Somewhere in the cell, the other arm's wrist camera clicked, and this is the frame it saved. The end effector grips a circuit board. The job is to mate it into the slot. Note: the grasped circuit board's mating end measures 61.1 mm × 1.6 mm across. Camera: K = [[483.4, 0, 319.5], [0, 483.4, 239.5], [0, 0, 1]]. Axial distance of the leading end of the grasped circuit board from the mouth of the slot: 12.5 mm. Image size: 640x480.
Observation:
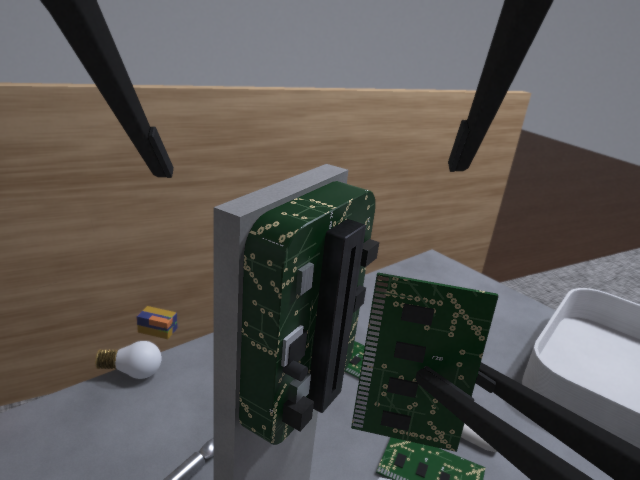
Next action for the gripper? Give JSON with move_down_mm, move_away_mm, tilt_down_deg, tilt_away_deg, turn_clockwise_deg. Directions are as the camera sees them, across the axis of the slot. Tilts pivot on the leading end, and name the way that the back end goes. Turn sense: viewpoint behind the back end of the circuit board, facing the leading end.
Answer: {"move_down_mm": -6.6, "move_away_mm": 4.2, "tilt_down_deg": 13, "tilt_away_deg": -16, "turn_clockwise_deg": -5}

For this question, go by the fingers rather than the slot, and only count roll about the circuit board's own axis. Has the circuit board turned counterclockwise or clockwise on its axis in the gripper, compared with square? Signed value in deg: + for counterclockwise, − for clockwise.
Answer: -5.4

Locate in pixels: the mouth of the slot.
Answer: (342, 324)

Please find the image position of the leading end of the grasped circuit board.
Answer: (363, 355)

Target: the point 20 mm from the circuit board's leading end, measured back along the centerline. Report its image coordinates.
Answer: (422, 366)

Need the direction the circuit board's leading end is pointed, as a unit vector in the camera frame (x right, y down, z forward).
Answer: [-0.98, -0.17, 0.14]

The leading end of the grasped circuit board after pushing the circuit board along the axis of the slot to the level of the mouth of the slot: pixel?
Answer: (331, 340)
